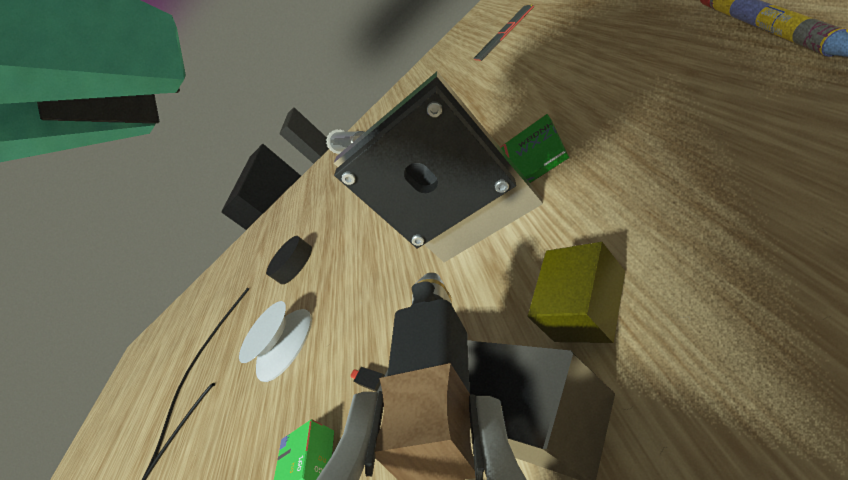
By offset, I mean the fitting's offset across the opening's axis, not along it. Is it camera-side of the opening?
No.
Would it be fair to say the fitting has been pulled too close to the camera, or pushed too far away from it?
pushed
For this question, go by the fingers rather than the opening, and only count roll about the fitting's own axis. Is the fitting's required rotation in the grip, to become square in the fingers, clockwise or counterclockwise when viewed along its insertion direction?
Clockwise
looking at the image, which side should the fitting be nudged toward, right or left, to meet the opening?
left
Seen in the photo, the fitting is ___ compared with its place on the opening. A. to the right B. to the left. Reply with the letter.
A
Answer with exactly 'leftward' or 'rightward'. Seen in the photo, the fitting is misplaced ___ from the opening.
rightward
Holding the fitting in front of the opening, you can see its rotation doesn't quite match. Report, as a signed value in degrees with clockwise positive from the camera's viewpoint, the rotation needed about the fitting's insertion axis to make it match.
-18 degrees
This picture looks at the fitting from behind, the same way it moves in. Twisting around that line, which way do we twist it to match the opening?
Counterclockwise.
